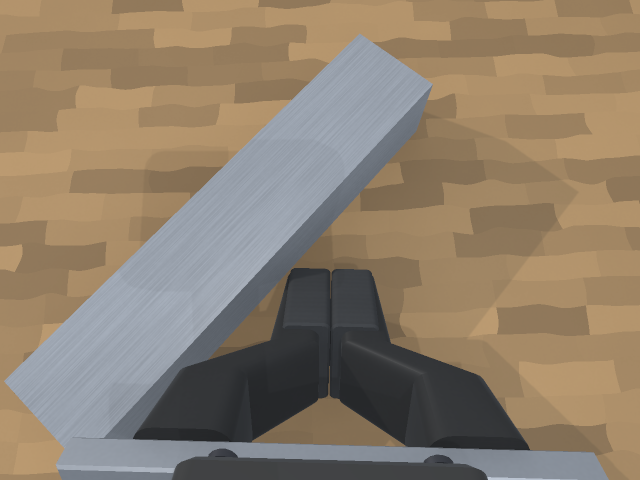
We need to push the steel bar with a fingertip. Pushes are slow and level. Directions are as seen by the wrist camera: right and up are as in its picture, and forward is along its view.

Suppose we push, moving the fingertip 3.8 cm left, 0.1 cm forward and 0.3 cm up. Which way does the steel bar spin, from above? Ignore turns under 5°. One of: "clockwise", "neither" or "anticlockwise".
clockwise

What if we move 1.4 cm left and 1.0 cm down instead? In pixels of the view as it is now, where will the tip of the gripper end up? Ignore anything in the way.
(279, 338)
